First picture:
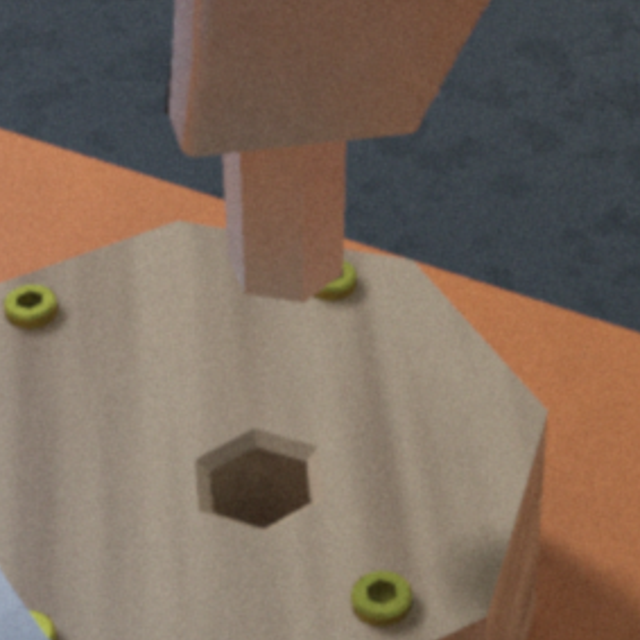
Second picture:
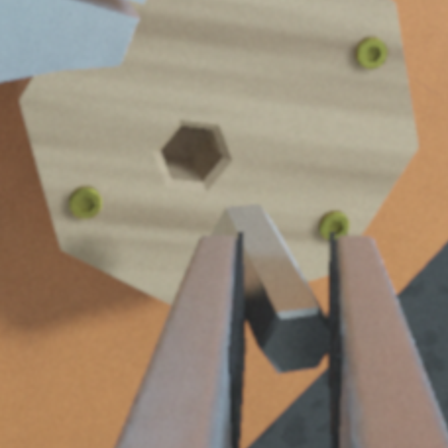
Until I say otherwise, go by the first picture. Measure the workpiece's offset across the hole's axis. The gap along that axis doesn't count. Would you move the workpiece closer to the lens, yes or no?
Yes
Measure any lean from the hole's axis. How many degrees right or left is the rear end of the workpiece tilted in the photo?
3° right.
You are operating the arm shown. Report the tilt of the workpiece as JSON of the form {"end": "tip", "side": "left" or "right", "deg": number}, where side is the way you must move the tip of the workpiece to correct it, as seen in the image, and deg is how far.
{"end": "tip", "side": "right", "deg": 3}
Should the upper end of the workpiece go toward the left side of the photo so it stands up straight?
Yes
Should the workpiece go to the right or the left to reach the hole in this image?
The left
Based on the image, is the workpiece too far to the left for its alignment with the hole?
No
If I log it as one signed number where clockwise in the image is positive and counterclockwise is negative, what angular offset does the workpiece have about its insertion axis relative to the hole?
-13°
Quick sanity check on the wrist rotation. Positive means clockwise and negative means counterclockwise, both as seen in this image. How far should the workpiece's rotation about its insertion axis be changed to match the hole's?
13°
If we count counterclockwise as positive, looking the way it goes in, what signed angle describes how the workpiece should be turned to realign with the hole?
-13°
